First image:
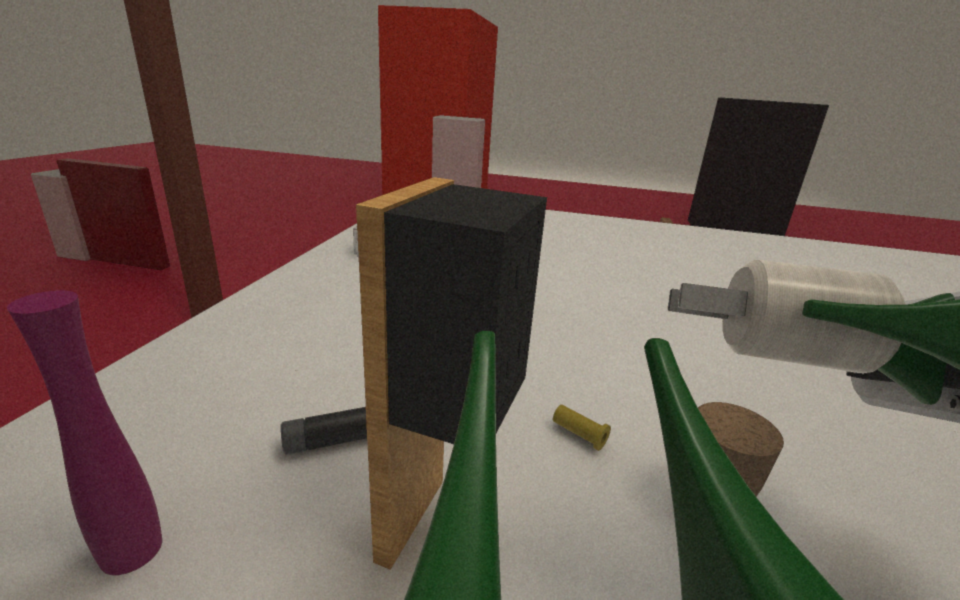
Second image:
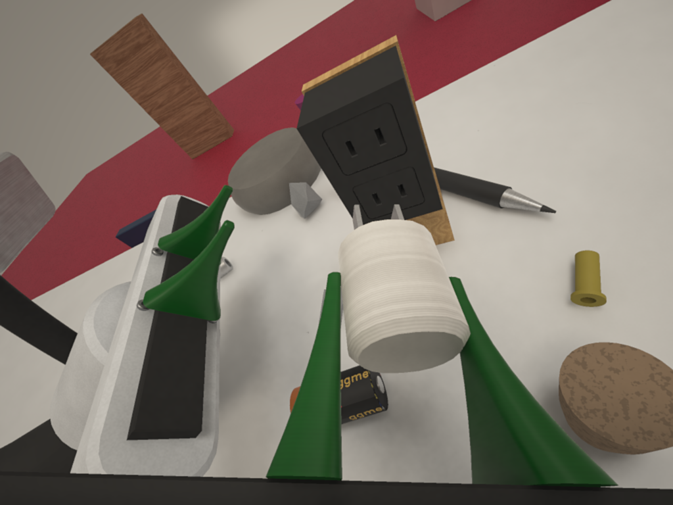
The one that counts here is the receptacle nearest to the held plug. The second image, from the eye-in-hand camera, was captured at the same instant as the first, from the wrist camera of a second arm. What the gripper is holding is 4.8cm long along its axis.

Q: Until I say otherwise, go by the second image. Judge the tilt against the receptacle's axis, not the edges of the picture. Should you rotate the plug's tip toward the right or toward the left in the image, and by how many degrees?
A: Toward the right, 6.6°
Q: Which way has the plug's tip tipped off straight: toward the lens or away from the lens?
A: Away from the lens, by 2.7°.
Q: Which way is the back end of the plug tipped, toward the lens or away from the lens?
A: Toward the lens
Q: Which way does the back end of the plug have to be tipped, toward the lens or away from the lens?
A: Away from the lens
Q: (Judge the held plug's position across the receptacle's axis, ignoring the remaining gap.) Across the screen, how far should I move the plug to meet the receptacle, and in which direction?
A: 2.3 mm to the left
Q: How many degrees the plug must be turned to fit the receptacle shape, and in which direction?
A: 28.7° counterclockwise
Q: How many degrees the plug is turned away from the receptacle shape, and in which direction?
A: 28.7° clockwise
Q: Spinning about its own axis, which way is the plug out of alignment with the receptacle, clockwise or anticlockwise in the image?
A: It's out clockwise.
